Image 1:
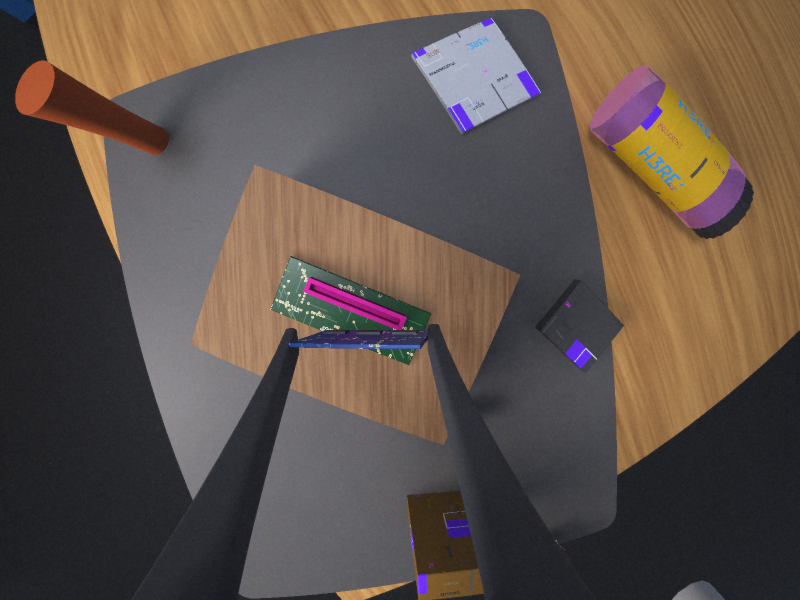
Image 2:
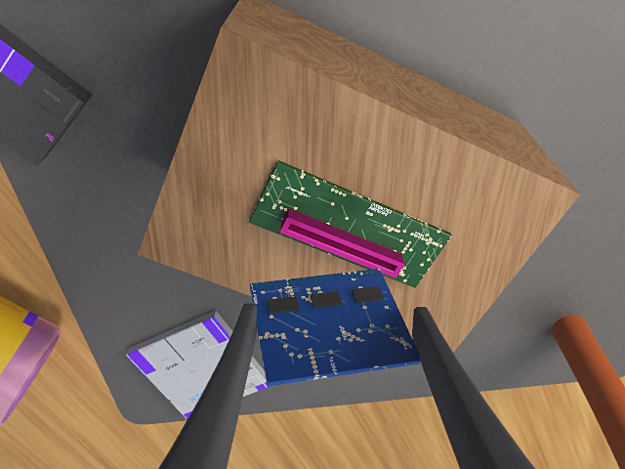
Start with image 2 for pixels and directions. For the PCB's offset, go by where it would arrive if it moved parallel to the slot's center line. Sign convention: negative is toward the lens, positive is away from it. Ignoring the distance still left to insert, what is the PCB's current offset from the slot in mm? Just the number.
-8.4
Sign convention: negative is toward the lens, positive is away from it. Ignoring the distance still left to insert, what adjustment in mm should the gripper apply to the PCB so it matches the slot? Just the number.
8.4
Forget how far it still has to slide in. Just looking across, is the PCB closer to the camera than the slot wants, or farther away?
closer
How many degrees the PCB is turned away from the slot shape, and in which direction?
24° counterclockwise
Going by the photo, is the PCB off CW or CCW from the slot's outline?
It's off 24° CCW.
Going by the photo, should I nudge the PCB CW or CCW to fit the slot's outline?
Nudge it 24° CW.
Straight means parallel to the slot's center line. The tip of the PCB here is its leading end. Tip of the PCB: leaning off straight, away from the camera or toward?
Toward
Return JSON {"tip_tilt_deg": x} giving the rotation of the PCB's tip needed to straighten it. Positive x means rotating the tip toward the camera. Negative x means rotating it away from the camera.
{"tip_tilt_deg": -6}
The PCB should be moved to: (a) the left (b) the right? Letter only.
b
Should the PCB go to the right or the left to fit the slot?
It should go to the right.
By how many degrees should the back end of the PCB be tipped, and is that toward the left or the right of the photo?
12°, toward the left.
